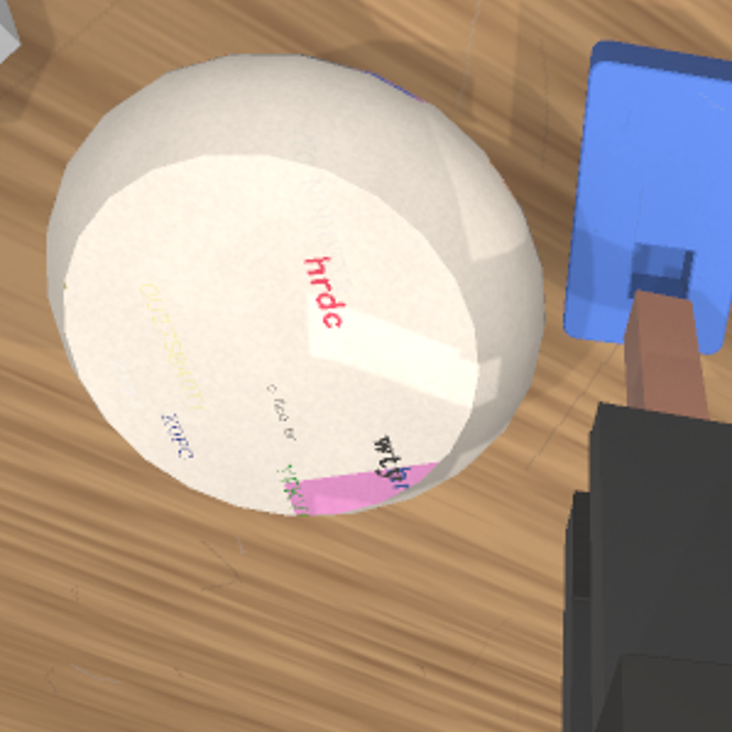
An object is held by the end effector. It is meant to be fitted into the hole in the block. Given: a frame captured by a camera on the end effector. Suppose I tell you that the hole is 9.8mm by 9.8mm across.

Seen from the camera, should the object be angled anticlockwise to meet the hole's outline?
Yes
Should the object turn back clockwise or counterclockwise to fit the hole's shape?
counterclockwise
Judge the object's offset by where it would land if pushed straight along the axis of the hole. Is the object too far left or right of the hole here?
left
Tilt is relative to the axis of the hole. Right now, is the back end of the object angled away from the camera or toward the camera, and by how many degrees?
Away from the camera, 8.7 degrees
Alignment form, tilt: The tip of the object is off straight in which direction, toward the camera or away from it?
The tip is off straight by 8.7° toward the camera.
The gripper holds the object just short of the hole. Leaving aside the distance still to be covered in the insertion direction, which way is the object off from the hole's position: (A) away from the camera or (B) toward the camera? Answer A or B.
A
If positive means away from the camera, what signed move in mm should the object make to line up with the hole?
-5 mm
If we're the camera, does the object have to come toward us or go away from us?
toward us
